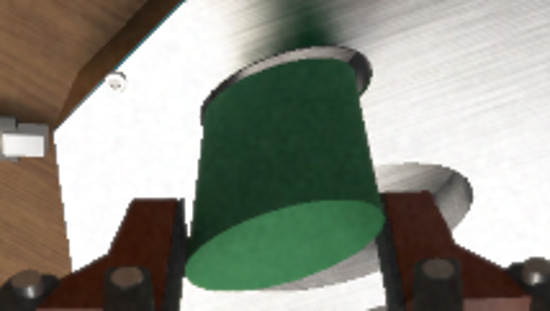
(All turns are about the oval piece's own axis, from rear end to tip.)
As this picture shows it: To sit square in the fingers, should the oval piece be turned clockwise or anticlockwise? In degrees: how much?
clockwise, 20°
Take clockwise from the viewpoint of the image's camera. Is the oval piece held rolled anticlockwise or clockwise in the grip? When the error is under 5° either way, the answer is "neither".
anticlockwise
